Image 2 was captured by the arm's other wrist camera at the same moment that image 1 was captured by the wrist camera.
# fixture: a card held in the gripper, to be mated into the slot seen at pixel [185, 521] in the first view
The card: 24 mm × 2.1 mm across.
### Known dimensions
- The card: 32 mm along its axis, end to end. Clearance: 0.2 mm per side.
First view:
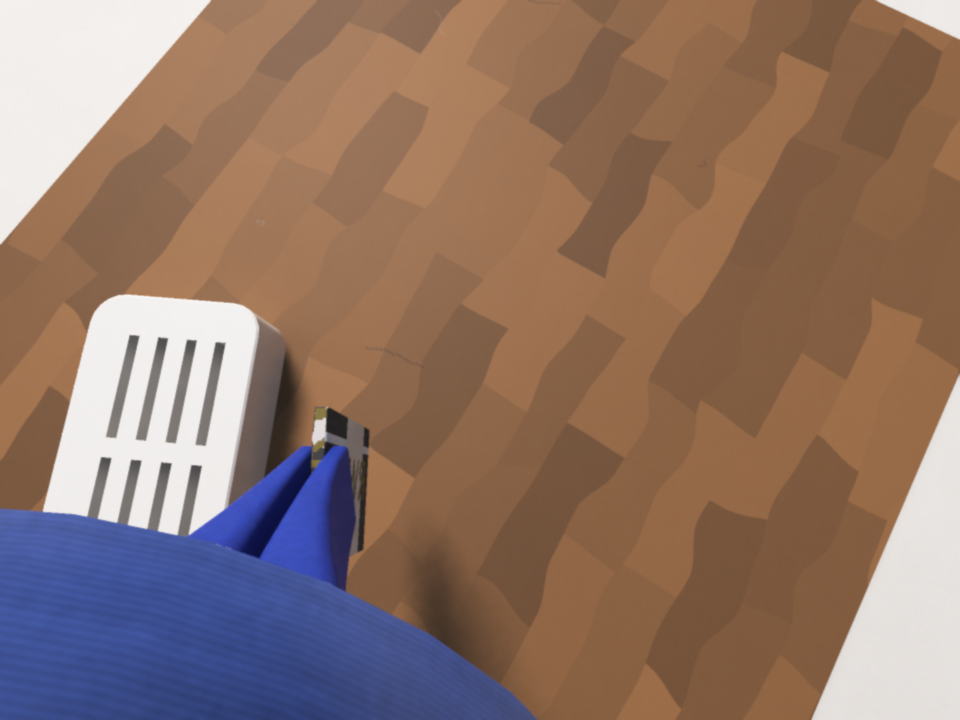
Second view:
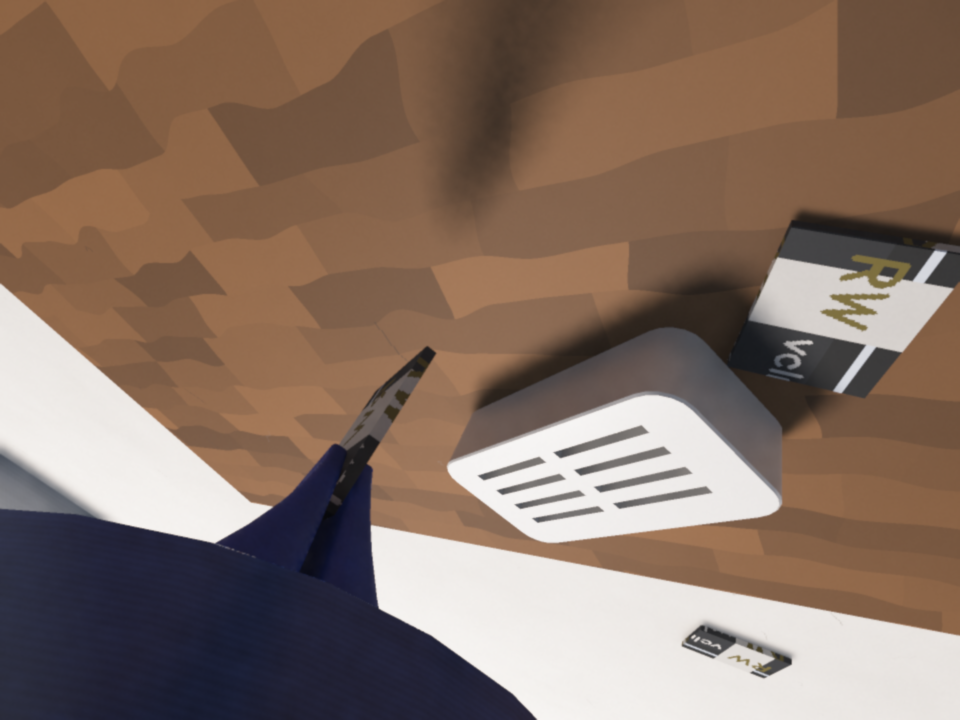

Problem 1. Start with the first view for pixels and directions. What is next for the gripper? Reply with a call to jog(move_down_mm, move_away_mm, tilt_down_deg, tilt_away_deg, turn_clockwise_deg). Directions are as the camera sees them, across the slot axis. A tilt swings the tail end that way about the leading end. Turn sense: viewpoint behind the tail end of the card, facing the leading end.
jog(1.2, 41.6, 2, 1, 5)
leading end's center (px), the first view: (361, 488)
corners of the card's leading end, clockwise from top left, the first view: (359, 429), (369, 429), (363, 549), (353, 549)
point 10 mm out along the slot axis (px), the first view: (158, 525)
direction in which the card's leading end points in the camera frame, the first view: [-0.01, 0.24, 0.97]
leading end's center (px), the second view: (403, 373)
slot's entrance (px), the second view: (597, 443)
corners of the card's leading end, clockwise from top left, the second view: (375, 390), (427, 344), (437, 352), (384, 396)
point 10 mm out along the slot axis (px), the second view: (586, 483)
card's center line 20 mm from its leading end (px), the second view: (346, 459)
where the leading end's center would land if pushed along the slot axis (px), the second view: (425, 338)
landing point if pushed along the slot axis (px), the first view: (371, 486)
